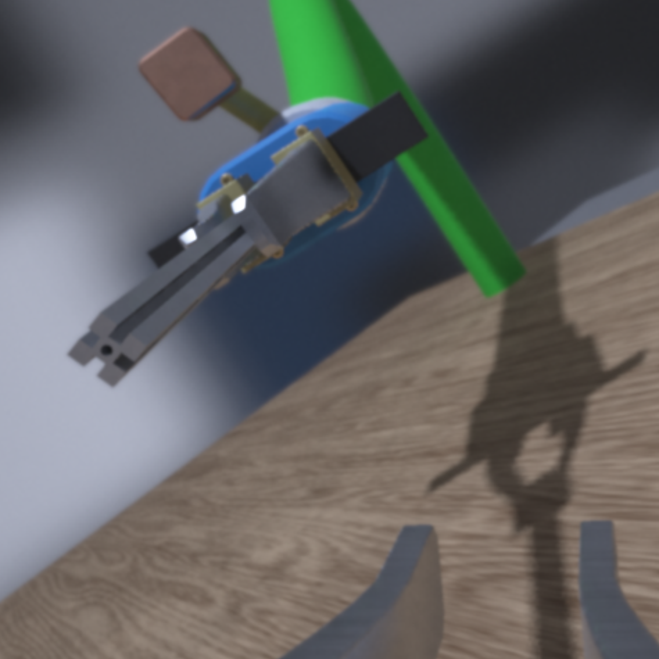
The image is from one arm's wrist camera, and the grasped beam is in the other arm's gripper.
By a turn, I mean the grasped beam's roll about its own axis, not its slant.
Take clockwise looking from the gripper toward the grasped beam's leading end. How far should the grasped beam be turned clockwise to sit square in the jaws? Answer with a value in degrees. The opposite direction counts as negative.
-18
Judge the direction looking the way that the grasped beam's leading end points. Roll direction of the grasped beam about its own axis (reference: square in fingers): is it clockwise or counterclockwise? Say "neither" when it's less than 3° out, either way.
Clockwise
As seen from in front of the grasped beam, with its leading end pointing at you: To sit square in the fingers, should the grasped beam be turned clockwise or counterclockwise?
Clockwise
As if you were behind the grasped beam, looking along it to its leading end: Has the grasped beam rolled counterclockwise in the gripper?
No
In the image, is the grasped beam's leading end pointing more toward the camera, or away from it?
Toward
